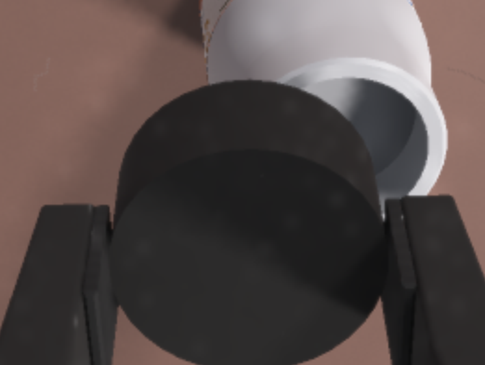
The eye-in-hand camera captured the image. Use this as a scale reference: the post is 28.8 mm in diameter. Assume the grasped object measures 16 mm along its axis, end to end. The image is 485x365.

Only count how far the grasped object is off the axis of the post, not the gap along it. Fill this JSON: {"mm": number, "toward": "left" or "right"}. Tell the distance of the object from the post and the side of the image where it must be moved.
{"mm": 13.1, "toward": "right"}

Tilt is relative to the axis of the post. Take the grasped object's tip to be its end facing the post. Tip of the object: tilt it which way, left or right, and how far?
4° to the left
